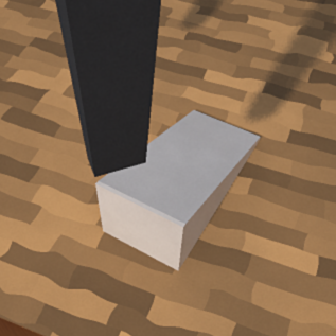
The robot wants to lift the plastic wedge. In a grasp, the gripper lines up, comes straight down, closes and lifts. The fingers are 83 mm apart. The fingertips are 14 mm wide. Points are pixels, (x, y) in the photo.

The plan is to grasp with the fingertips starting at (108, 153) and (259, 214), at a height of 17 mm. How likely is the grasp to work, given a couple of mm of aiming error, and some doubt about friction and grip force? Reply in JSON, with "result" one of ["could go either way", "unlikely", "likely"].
{"result": "likely"}
